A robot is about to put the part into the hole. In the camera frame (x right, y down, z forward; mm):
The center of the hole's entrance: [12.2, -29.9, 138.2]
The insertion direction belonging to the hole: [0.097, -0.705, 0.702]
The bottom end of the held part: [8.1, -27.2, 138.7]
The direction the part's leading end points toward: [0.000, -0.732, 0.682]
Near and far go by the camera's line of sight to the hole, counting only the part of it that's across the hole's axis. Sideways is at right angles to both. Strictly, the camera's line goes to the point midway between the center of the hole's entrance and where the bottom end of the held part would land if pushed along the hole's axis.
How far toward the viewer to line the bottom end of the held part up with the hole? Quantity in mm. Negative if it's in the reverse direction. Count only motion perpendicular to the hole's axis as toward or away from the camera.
2.4

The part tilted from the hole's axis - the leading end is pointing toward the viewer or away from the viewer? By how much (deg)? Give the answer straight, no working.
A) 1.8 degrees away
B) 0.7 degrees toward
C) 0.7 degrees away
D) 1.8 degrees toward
D

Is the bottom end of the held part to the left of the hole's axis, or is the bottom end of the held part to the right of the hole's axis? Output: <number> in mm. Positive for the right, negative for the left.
-3.9

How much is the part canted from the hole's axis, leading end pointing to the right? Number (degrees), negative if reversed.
-5.6
